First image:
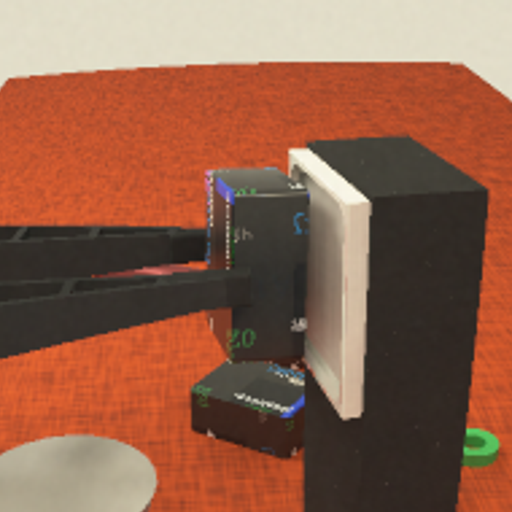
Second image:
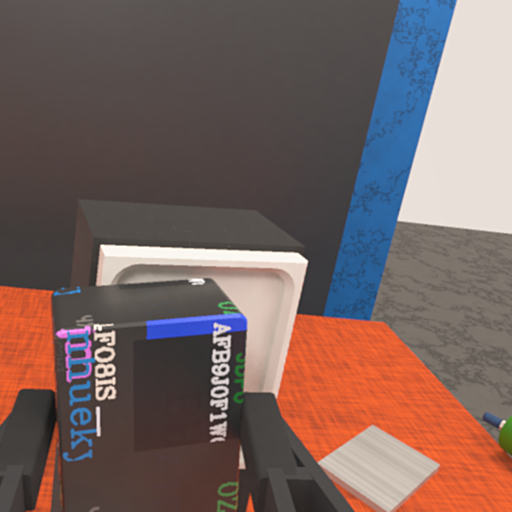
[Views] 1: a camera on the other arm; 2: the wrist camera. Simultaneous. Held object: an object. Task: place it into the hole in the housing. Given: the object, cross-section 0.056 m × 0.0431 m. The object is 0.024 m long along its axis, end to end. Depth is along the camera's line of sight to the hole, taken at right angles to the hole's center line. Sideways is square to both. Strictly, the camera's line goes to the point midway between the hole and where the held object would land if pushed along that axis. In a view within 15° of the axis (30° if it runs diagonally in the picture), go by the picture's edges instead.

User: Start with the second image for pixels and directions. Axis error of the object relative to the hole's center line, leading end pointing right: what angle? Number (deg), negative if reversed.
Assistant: 0

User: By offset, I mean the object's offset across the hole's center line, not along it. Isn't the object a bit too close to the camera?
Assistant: Yes

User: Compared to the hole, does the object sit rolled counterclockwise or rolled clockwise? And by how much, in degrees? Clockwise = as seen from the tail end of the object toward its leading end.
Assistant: Counterclockwise, 6°

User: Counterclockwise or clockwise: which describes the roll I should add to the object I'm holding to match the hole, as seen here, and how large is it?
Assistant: Clockwise, 6°.
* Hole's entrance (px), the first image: [314, 280]
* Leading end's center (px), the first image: [289, 259]
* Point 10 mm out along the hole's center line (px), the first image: [284, 283]
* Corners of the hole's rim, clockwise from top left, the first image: [292, 166], [342, 213], [337, 401], [292, 334]
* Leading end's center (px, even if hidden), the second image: [136, 379]
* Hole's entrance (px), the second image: [192, 373]
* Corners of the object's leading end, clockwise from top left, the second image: [52, 290], [213, 278], [207, 454], [61, 475]
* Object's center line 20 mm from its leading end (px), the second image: [150, 422]
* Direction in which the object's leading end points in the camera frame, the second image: [-0.22, -0.28, 0.94]
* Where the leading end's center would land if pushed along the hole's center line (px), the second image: [133, 372]
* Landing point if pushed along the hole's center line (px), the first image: [298, 258]
